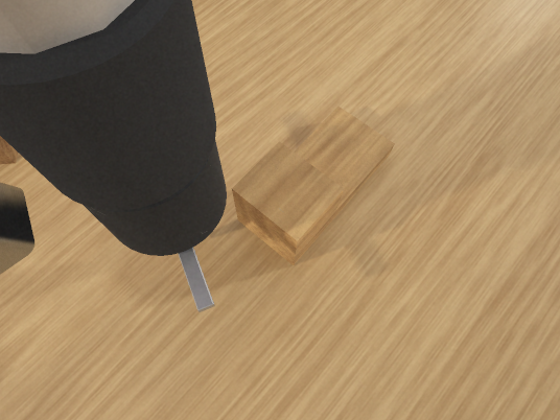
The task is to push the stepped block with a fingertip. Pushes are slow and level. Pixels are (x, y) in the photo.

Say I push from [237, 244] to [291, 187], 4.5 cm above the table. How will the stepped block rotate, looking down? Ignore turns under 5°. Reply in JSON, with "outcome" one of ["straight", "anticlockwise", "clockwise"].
{"outcome": "straight"}
